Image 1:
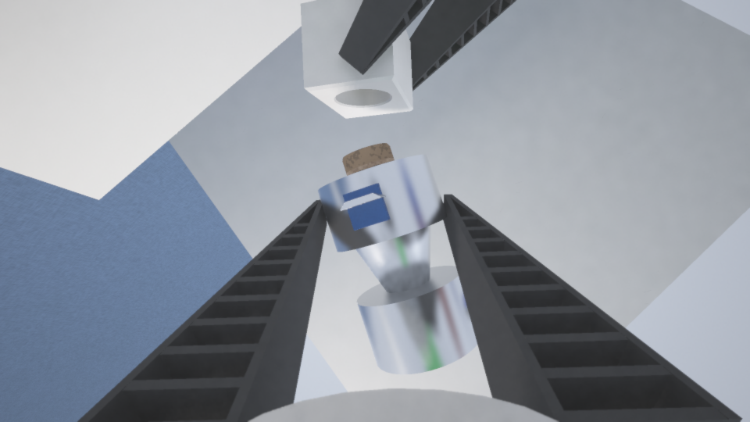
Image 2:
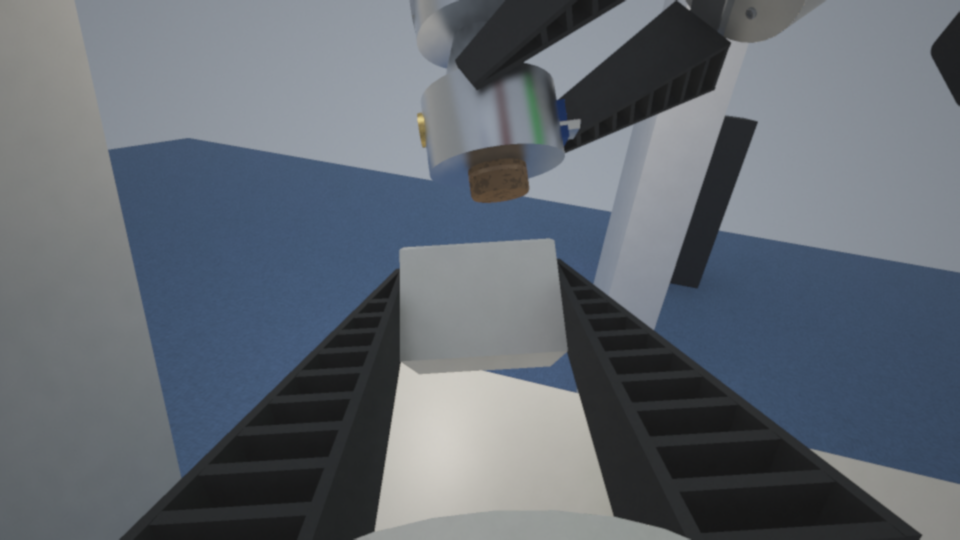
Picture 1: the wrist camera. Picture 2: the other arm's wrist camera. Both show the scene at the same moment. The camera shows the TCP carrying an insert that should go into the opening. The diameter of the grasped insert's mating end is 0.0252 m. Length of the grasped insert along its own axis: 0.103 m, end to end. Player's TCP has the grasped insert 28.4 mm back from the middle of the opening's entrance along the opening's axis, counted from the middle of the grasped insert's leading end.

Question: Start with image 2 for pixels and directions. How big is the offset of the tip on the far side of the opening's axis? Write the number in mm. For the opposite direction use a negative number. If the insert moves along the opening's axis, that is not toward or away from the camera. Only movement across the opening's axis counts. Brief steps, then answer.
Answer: Image 2: tip at [500, 195], opening at [491, 260]
Image 1: tip at [365, 151], opening at [363, 99]
Let g be the gap along the axis, d the offset away from image 2's camera, and s the offset to the right in image 2
s ≈ 5.9 mm
In image 2 it looks 27.3 mm out along the axis: 0.94 g - 0.34 d + 0.01 s = 27.3
In image 1 it looks 0.0 mm across the axis (right is positive): -0.97 d - 0.23 s = 0.0
Solving: g = 28.5 mm, d = -1.4 mm
So: -1.4
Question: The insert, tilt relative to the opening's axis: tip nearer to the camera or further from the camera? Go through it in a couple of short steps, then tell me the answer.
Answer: Tip at [500, 195]
50 mm back along its center line: [485, 83]
If it were straight, that would be at [492, 99]
The difference has a component of 20.2 px nearer to the camera
At about 1.55 px/mm, that's 20.2 / 1.55 = 13.0 mm
Its tail end leans asin(13.0 / 50) = 15° that way, so its tip points further from the camera
So: Further
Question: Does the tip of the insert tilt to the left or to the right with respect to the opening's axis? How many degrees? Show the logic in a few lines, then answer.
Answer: Tip at [500, 195]
50 mm back along its center line: [485, 83]
If it were straight, that would be at [492, 99]
The difference has a component of 6.2 px to the left
At about 2.23 px/mm, that's 6.2 / 2.23 = 2.8 mm
Its tail end leans asin(2.8 / 50) = 3° that way, so its tip points to the right
So: Right, 3°
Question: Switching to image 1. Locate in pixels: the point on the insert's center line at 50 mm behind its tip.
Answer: [395, 245]
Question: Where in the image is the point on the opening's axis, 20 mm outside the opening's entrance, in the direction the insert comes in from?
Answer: [364, 137]
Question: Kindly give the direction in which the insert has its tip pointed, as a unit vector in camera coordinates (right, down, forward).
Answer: [-0.31, -0.95, 0.00]
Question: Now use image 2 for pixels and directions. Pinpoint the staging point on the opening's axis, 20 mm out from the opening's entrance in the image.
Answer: [488, 216]
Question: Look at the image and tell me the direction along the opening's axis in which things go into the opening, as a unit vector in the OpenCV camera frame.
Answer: [0.06, 0.95, -0.32]
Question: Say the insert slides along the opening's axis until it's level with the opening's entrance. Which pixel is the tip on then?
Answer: [505, 258]
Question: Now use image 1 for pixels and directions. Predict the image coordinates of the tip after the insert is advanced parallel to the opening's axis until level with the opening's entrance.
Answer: [363, 95]
